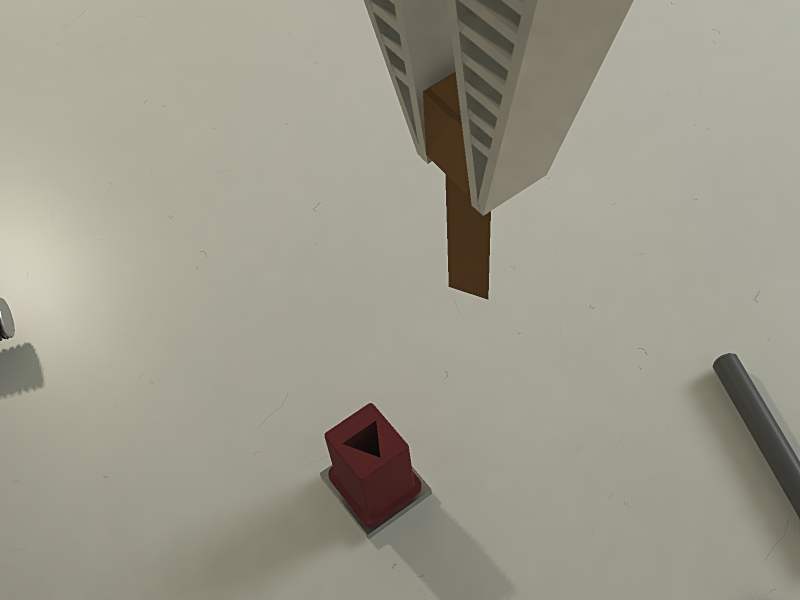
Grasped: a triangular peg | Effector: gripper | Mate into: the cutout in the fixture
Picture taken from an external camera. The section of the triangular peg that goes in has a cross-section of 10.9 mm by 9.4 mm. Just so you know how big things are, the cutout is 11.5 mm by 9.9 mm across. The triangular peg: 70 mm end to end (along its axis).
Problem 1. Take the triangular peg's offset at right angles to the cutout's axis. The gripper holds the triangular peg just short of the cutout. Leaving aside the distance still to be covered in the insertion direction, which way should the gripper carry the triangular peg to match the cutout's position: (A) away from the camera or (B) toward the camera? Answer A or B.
B
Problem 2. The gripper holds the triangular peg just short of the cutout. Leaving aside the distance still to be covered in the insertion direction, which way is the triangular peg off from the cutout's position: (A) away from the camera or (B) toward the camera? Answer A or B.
A
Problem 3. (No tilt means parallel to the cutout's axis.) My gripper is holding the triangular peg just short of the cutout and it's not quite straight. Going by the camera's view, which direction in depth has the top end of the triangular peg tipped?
Toward the camera
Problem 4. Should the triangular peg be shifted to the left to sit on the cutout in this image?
Yes
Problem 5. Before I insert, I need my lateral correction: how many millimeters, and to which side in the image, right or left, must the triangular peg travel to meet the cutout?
32.6 mm, left
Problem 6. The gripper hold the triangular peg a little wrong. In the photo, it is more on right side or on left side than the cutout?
Right side
